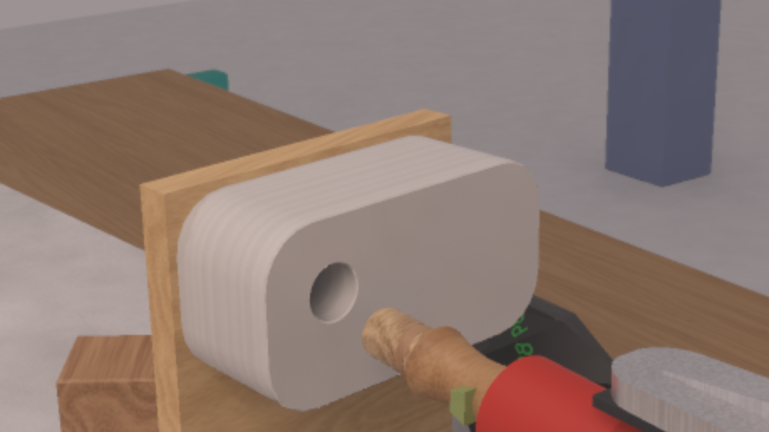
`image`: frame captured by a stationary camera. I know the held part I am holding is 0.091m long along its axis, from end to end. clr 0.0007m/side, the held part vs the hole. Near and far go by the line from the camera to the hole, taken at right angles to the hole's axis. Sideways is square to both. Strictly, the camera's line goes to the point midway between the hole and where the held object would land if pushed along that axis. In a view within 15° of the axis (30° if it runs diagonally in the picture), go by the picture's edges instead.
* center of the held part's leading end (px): (382, 331)
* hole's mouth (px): (334, 292)
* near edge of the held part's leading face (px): (365, 324)
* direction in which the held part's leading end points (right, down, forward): [-0.53, -0.27, 0.81]
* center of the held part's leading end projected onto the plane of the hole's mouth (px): (351, 317)
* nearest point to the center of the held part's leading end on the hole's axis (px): (365, 306)
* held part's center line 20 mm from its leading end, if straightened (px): (458, 365)
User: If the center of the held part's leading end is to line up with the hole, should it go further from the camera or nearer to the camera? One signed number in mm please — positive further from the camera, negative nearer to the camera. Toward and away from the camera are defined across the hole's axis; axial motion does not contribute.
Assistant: -6.9
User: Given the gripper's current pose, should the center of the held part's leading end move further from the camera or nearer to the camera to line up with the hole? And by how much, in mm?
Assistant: 6.9 mm nearer
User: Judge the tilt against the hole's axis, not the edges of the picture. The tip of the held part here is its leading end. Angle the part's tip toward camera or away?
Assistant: toward
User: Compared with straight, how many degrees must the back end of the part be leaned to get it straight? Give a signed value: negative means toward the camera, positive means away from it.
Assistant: +3°
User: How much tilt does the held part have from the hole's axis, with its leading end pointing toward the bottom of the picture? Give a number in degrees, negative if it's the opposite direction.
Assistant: -4
